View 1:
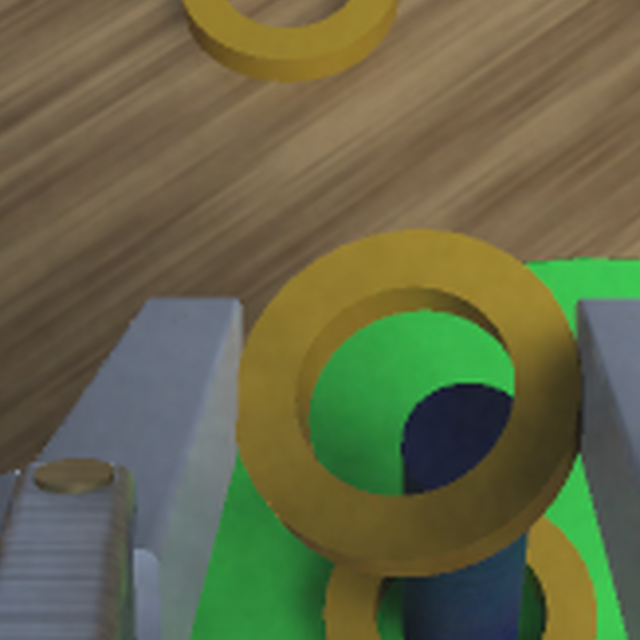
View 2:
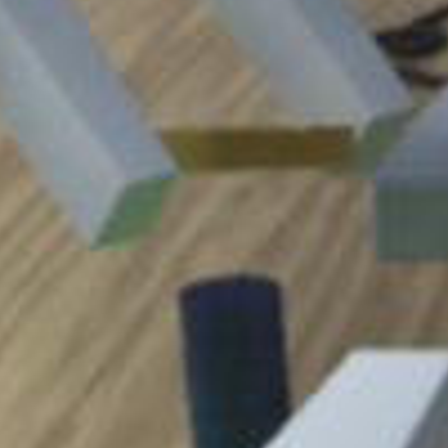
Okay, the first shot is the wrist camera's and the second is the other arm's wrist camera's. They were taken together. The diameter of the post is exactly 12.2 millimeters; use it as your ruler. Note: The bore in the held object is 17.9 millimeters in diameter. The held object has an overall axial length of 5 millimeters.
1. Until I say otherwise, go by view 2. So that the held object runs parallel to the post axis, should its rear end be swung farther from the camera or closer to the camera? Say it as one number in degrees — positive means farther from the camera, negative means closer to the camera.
-13
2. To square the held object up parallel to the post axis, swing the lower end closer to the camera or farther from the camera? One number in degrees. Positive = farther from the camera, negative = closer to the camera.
13
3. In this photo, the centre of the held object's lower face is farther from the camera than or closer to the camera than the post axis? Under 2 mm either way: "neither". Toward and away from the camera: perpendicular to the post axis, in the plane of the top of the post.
Farther
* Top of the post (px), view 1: (470, 441)
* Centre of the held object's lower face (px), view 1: (414, 410)
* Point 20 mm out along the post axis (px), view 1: (476, 318)
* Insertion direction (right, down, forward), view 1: [0.00, 0.55, 0.84]
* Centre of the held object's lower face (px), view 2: (232, 169)
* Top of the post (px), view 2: (229, 290)
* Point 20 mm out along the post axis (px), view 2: (216, 119)
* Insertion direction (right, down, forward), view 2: [0.00, 0.94, 0.33]
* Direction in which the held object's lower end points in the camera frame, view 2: [0.00, 0.99, 0.10]
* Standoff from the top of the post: 12.5 mm
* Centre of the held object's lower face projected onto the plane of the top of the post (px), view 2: (240, 273)
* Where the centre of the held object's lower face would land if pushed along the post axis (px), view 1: (414, 483)
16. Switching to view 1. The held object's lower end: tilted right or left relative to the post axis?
Right
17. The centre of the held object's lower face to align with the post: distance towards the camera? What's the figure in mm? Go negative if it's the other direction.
-4.3
